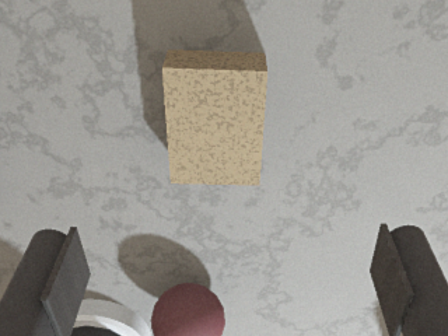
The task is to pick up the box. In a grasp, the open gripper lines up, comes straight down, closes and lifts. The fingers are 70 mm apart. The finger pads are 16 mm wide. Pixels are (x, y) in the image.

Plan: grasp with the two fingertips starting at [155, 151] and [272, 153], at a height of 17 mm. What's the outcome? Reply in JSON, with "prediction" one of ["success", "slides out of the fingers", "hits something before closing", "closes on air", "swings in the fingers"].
{"prediction": "success"}
